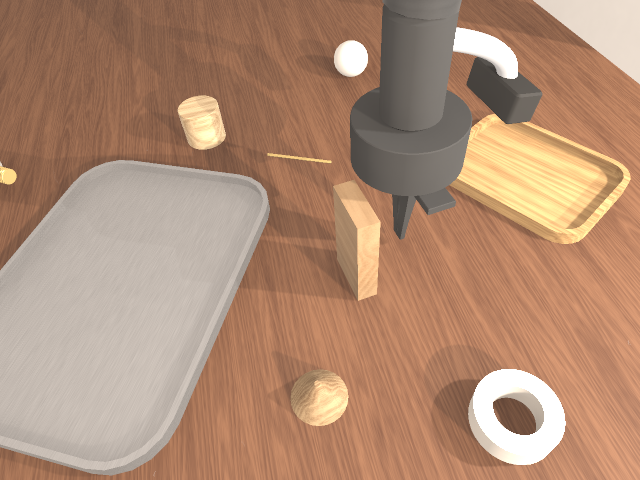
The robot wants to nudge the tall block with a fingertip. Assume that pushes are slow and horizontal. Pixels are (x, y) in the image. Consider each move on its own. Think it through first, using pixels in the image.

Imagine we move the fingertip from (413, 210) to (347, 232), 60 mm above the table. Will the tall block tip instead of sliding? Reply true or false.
Center of mass: (356, 243)
The push is 60 mm up, and the edge of the base is 9 mm past the center of mass.
Tipping takes table friction over about 0.1, and most tables have more.
Answer: true

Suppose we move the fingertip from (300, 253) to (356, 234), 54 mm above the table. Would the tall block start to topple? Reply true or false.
Center of mass: (356, 243)
The push is 54 mm up, and the edge of the base is 9 mm past the center of mass.
Tipping takes table friction over about 0.2, and most tables have more.
Answer: true
